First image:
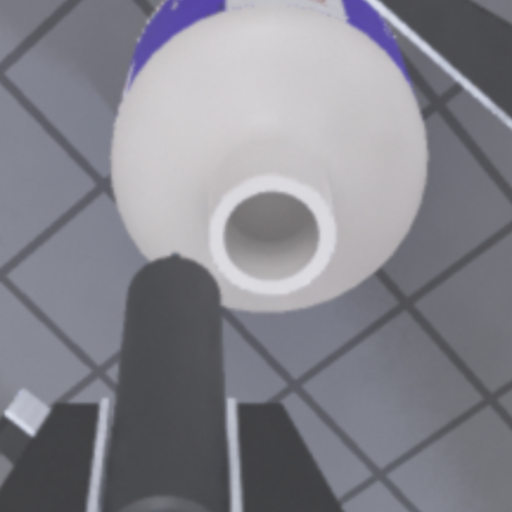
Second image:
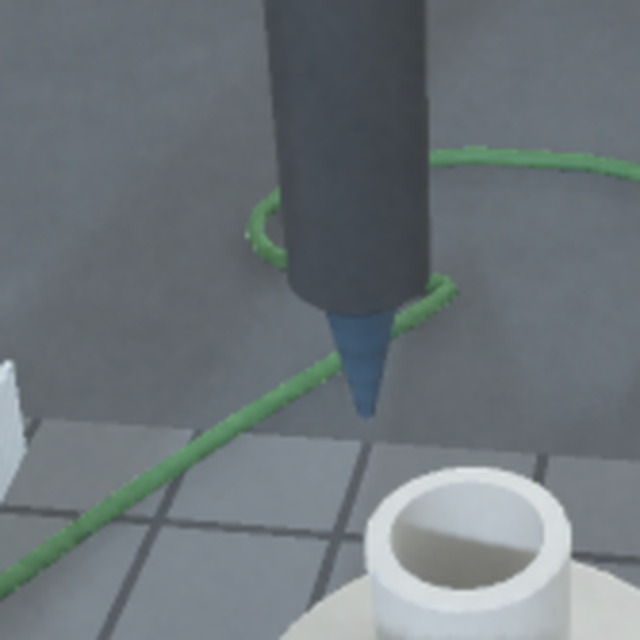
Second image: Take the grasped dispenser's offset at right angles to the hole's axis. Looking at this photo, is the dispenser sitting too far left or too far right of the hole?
It's sitting too far left.
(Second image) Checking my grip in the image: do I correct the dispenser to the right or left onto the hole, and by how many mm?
Right, 9.9 mm
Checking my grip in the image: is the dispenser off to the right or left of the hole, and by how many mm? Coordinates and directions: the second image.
Left, 9.9 mm
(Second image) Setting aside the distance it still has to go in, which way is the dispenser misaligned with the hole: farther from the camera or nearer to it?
Farther
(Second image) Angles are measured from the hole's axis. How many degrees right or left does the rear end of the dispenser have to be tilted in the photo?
3° left.
